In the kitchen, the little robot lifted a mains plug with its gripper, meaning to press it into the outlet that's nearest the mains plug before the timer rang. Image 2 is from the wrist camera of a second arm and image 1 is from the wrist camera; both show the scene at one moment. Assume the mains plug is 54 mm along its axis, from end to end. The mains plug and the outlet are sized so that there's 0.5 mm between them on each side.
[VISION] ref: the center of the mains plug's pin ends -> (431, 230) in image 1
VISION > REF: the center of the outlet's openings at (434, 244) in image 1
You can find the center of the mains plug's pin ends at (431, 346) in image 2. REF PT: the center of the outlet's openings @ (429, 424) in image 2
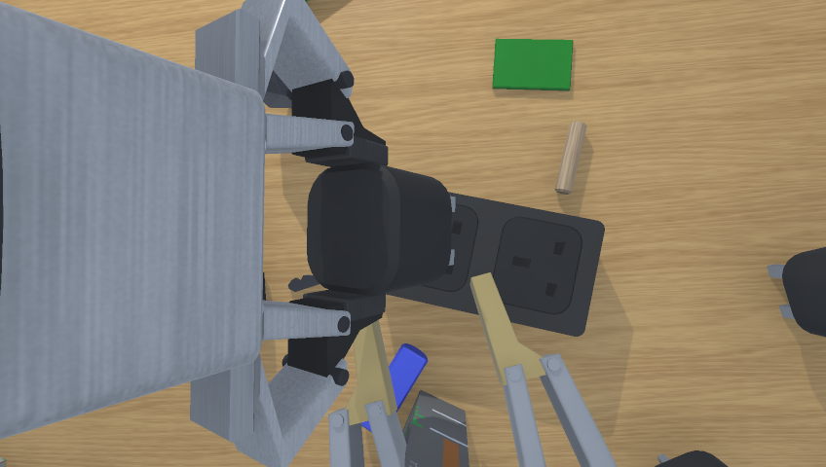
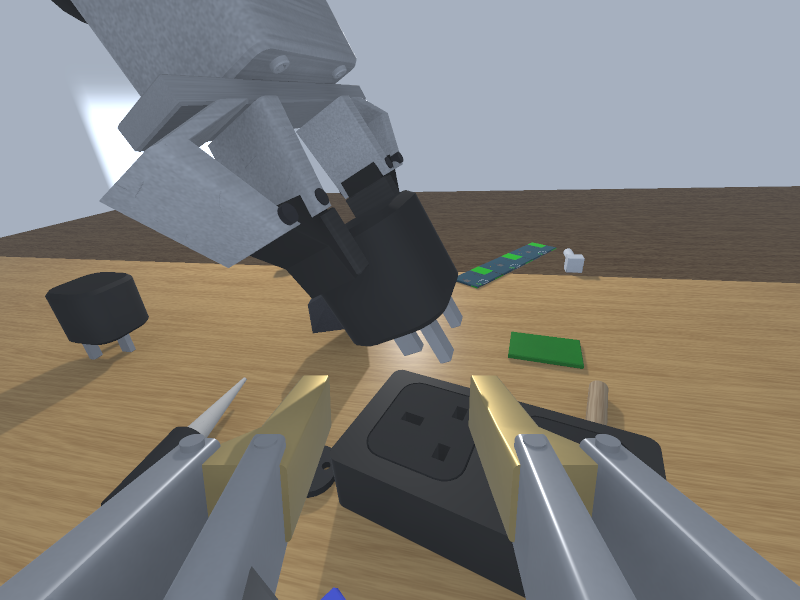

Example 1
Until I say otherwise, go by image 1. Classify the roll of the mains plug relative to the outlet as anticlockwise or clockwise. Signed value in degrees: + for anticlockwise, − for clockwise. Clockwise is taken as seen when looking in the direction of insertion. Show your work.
Across its leading end, its midline runs from (430, 262) to (432, 197)
Matched to the outlet, that would run from (426, 262) to (436, 198)
So it's rolled about 10° anticlockwise
=> 10
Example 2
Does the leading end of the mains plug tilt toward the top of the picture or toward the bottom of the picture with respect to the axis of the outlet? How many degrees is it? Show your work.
Leading end at (431, 230)
50 mm back along its center line: (353, 228)
If it were straight, that would be at (422, 222)
The difference has a component of 5.0 px toward the bottom of the picture
At about 3.14 px/mm, that's 5.0 / 3.14 = 1.6 mm
Its back end leans asin(1.6 / 50) = 2° that way, so its leading end points toward the top of the picture
=> 2 degrees up
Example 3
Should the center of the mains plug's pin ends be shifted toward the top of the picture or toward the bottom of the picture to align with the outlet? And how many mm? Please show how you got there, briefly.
Leading end at (431, 230), outlet at (434, 244)
Gap along the axis ≈ 34.8 mm
Pushed straight in, it lands at (435, 233)
Its miss has a component of 10.4 px toward the top of the picture
Scale that way ≈ 1.91 px/mm
Offset = 10.4 / 1.91 = 5.4 mm
=> 5.4 mm down
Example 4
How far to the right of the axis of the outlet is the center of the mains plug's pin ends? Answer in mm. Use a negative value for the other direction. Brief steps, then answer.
Leading end at (431, 230), outlet at (434, 244)
Gap along the axis ≈ 34.8 mm
Pushed straight in, it lands at (435, 233)
Its miss has a component of 0.4 px to the right
Scale that way ≈ 1.92 px/mm
Offset = 0.4 / 1.92 = 0.2 mm
=> 0.2
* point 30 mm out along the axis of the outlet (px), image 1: (431, 243)
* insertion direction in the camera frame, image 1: [0.10, 0.04, 0.99]
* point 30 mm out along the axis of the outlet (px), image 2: (427, 364)
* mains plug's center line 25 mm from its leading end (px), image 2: (398, 292)
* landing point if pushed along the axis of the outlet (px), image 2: (432, 414)
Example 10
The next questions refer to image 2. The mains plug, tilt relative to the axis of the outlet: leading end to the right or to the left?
right
